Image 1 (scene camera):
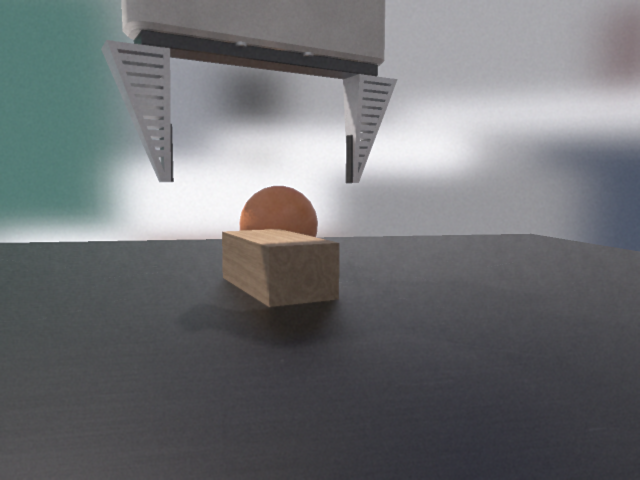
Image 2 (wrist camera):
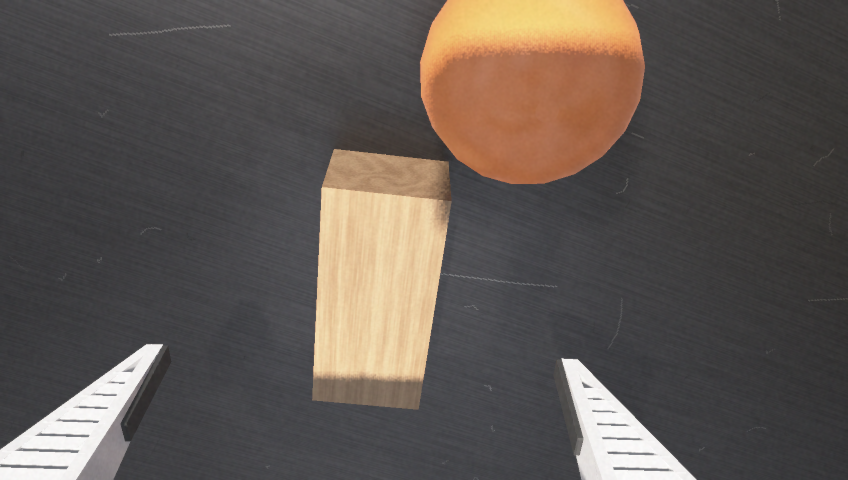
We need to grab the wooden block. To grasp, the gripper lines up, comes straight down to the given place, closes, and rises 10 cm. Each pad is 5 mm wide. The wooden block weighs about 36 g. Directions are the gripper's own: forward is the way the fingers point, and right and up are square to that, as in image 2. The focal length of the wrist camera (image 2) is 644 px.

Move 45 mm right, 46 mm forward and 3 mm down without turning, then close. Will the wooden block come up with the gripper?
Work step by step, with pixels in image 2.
Open fingertips: [370, 268] and [671, 280]
Their height above the table: 6 mm
Way in: a finger hits the wooden block at [362, 313].
Answer: No

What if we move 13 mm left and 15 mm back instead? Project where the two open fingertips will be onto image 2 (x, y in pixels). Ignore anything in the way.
[86, 394] and [506, 408]

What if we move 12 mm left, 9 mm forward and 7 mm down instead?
[139, 349] and [498, 361]

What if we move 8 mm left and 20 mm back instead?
[98, 414] and [532, 429]

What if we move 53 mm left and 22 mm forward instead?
[1, 291] and [348, 304]

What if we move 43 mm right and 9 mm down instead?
[349, 387] and [718, 400]

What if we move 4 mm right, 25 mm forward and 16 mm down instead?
[223, 338] and [546, 350]
